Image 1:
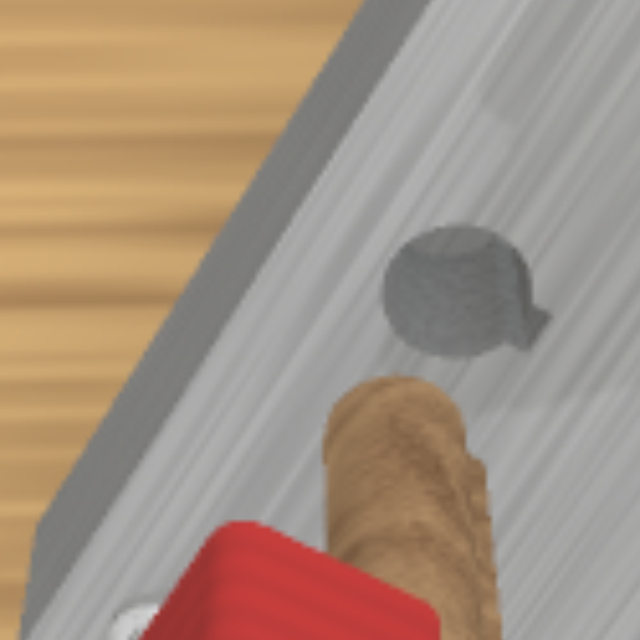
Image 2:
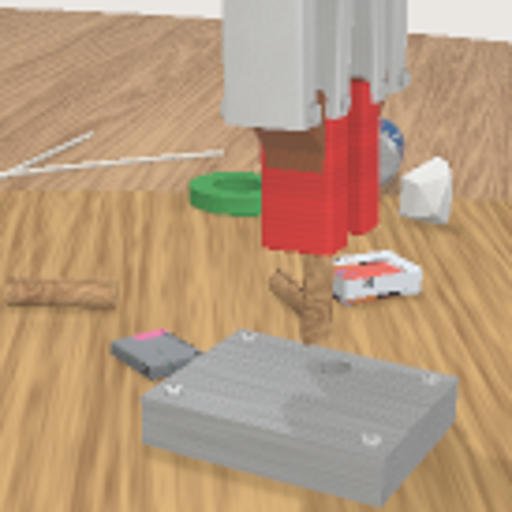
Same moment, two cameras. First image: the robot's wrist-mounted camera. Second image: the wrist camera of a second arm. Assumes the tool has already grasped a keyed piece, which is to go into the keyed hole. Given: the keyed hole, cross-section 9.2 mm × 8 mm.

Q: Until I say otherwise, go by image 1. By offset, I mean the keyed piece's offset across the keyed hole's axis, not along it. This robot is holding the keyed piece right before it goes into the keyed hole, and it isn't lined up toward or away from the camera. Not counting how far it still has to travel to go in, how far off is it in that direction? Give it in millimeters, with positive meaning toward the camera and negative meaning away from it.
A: -4.7 mm
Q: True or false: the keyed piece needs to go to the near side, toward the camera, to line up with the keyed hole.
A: True
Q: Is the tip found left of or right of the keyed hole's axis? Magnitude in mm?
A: 3.8 mm left
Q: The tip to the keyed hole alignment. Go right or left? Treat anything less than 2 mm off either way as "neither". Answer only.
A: Right
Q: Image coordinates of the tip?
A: (394, 437)
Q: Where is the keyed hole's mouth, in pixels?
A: (457, 292)
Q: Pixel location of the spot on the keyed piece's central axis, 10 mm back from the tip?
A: (400, 557)
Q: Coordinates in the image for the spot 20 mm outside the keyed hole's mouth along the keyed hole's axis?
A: (479, 520)
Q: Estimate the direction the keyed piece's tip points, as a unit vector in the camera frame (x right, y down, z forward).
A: [-0.04, -0.33, 0.94]
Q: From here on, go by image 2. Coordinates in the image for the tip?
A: (315, 339)
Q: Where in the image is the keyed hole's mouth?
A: (335, 366)
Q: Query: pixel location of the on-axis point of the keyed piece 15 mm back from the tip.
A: (318, 281)
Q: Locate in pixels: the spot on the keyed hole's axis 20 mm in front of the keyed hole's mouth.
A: (340, 290)
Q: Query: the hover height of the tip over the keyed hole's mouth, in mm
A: 5.8
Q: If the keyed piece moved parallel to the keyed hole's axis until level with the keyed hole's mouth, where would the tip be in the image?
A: (314, 360)
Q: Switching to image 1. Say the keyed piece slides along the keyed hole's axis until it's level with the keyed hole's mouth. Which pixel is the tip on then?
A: (391, 375)
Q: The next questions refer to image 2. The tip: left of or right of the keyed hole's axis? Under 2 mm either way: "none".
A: Left
